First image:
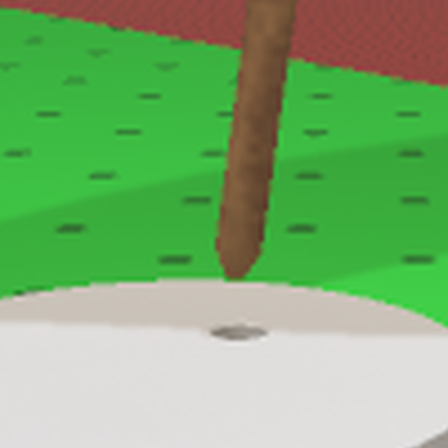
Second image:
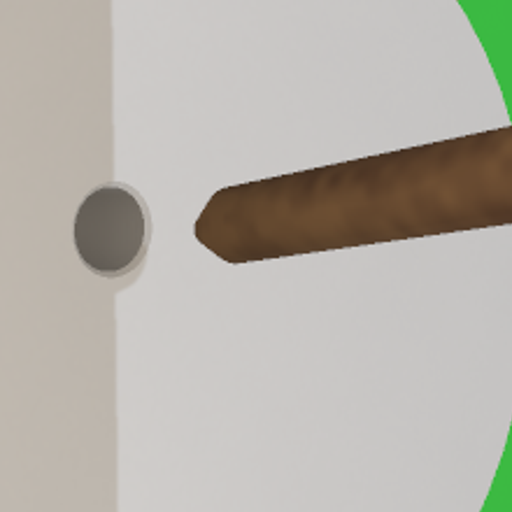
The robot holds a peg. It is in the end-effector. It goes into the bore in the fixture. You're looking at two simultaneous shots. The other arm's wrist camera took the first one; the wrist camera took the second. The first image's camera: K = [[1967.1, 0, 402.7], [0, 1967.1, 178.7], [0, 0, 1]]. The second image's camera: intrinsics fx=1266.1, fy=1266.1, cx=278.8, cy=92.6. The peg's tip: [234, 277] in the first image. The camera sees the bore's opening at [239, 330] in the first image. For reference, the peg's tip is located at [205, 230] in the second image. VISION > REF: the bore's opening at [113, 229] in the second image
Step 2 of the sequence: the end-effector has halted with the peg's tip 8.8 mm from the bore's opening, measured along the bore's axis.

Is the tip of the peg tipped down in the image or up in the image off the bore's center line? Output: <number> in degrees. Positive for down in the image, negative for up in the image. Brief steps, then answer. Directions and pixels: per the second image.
Tip at [205, 230]
30 mm back along its center line: [474, 181]
If it were straight, that would be at [479, 246]
The difference has a component of 64.1 px up in the image
At about 14.58 px/mm, that's 64.1 / 14.58 = 4.4 mm
Its rear end leans asin(4.4 / 30) = 8° that way, so its tip points down in the image
Final answer: 8
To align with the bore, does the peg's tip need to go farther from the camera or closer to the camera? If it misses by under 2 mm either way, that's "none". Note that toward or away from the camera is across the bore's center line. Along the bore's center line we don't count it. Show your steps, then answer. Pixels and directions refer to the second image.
The second image: tip at [205, 230], bore at [113, 229]
The first image: tip at [234, 277], bore at [239, 330]
Let g be the gap along the axis, d the offset away from the second image's camera, and s the offset downward in the second image
s ≈ -0.4 mm
In the second image it looks 7.8 mm out along the axis: 0.57 g + 0.82 d = 7.8
In the first image it looks 7.3 mm out along the axis: 0.95 g - 0.29 d + 0.09 s = 7.3
Solving: g = 8.8 mm, d = 3.4 mm
Final answer: Closer
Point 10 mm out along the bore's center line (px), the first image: [238, 261]
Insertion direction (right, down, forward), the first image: [0.00, 0.97, 0.23]
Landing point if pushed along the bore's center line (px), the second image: [144, 226]
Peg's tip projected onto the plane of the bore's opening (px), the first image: [235, 338]
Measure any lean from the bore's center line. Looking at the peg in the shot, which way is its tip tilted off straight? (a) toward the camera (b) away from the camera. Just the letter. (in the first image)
b
